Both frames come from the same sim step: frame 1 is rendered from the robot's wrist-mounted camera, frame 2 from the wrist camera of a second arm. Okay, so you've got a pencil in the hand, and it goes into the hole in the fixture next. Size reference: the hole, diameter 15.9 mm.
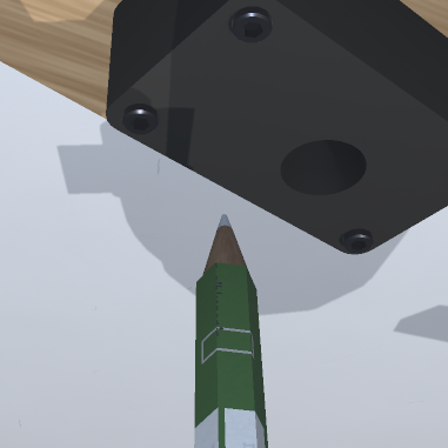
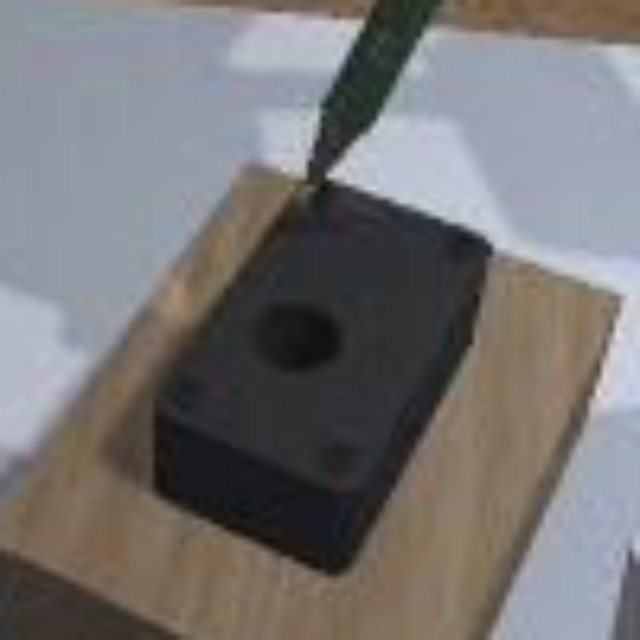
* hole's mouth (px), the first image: [323, 168]
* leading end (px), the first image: [224, 216]
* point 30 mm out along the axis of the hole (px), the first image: [336, 307]
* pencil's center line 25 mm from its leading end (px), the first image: [227, 306]
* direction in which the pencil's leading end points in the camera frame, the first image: [-0.02, -0.55, 0.83]
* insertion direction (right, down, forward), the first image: [-0.01, -0.81, 0.59]
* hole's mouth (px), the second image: [296, 336]
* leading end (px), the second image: [299, 201]
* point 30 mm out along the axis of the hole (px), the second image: [307, 216]
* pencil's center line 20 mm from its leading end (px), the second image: [345, 117]
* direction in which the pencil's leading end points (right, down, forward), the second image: [-0.33, 0.72, 0.61]
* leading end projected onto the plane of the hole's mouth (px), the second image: [294, 257]
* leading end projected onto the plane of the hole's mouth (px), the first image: [223, 151]
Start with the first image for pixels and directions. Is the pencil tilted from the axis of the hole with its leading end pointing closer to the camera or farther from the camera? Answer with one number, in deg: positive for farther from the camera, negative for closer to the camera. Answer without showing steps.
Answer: 20.1
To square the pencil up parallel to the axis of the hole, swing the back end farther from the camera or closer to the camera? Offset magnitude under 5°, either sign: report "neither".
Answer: farther
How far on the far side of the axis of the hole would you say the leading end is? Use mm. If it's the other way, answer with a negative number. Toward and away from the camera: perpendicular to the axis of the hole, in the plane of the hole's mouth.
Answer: -6
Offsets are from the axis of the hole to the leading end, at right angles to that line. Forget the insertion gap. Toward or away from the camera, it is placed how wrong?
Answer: Too much toward the camera
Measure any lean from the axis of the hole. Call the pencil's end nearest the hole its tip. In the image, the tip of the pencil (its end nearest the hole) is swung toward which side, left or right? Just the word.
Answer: left
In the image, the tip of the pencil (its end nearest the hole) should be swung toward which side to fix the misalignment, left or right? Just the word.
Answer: right
